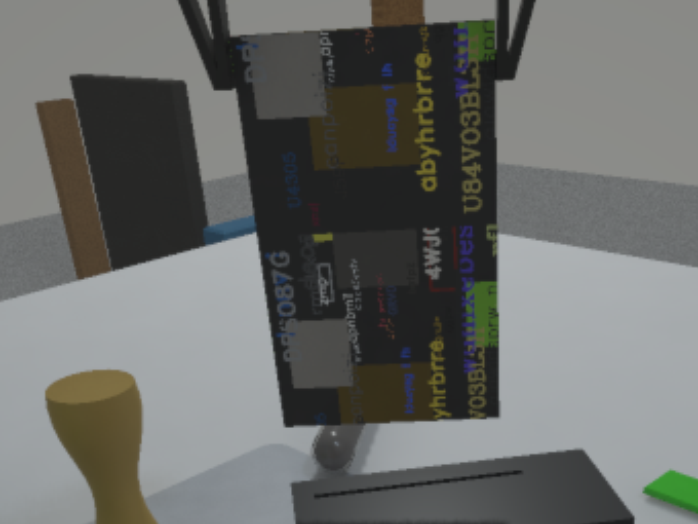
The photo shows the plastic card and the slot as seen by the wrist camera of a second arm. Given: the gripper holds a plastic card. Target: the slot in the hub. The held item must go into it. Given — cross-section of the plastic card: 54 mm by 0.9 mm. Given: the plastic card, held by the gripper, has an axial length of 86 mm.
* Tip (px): [391, 422]
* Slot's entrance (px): [419, 484]
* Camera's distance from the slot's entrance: 22.9 cm
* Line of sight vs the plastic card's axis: 67.3°
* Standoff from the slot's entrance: 17 mm
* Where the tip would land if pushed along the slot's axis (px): [394, 482]
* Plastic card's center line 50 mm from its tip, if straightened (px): [379, 215]

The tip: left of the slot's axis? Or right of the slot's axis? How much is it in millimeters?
Left, 7 mm

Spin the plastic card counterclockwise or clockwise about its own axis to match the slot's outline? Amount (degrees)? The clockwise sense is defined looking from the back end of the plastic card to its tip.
Counterclockwise, 11.6°

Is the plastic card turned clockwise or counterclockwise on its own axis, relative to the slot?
Clockwise

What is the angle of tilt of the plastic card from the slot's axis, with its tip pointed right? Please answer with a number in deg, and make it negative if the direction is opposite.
1.1

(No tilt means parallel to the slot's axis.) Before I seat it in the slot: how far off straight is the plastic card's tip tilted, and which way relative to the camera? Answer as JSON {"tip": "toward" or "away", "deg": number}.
{"tip": "toward", "deg": 2.4}

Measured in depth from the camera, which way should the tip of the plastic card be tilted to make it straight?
Away from the camera
